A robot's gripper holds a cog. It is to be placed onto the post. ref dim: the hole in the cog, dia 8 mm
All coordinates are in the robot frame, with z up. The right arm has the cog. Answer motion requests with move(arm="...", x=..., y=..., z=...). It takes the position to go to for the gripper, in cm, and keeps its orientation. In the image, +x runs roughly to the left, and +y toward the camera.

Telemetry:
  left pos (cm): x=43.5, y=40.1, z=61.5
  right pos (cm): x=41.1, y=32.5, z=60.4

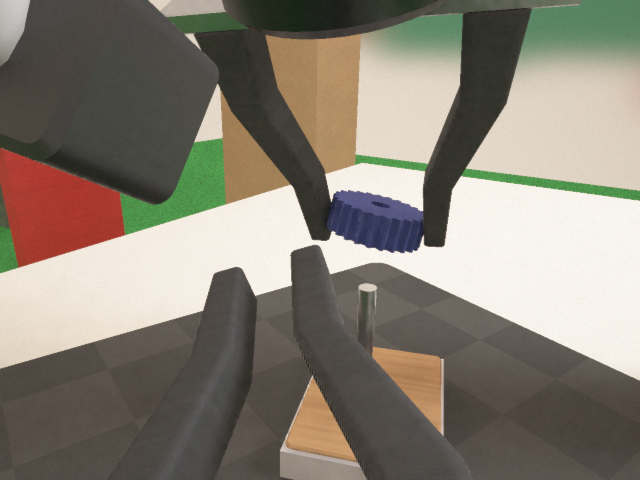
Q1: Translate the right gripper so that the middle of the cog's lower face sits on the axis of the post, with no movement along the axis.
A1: move(arm="right", x=41.2, y=33.0, z=60.4)
